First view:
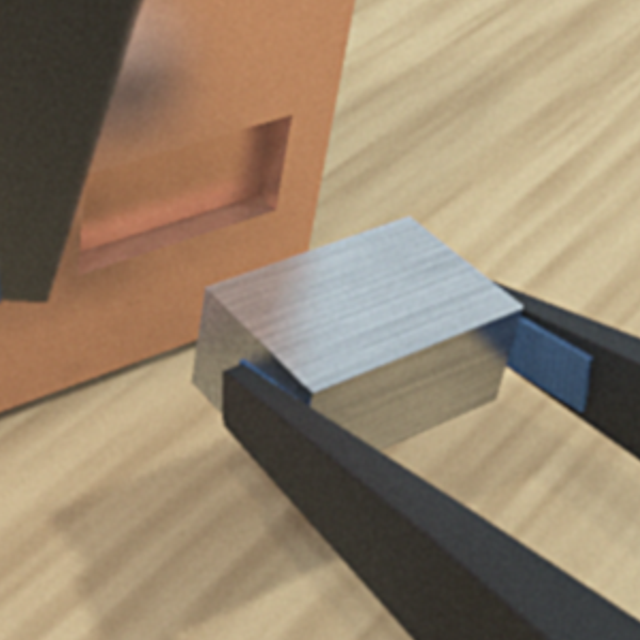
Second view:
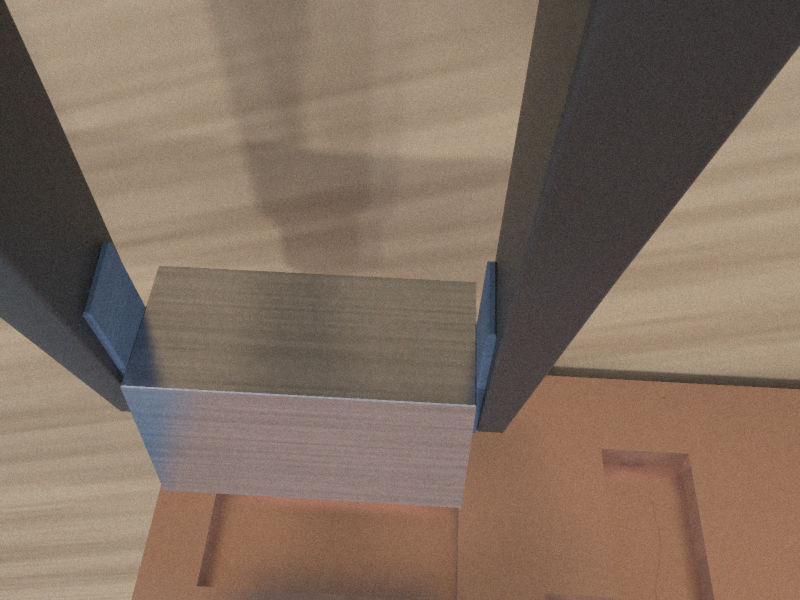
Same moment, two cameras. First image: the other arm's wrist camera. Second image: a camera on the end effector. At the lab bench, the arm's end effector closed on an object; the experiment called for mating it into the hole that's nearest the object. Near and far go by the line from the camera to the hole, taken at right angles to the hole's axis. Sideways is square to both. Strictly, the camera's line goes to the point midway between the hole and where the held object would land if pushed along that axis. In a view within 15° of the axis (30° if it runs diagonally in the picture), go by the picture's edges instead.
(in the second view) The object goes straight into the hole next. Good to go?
Yes. It's lined up and straight, so slide it straight in.
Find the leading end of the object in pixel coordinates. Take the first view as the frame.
(301, 297)
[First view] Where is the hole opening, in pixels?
(186, 193)
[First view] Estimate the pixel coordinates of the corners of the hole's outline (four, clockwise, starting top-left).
(86, 174), (292, 114), (276, 210), (77, 275)
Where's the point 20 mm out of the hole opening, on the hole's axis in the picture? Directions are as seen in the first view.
(253, 254)
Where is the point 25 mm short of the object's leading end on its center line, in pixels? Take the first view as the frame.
(402, 389)
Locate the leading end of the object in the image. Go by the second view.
(320, 439)
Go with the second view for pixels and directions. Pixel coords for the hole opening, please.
(333, 534)
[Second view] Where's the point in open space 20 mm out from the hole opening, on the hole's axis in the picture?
(327, 481)
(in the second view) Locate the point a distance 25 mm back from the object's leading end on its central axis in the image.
(308, 340)
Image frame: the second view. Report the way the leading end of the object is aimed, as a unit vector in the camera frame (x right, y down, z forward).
[-0.01, 0.64, 0.77]
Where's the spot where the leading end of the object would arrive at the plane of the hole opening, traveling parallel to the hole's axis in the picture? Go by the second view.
(330, 533)
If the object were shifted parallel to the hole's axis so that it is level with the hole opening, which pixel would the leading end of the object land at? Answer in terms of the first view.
(188, 193)
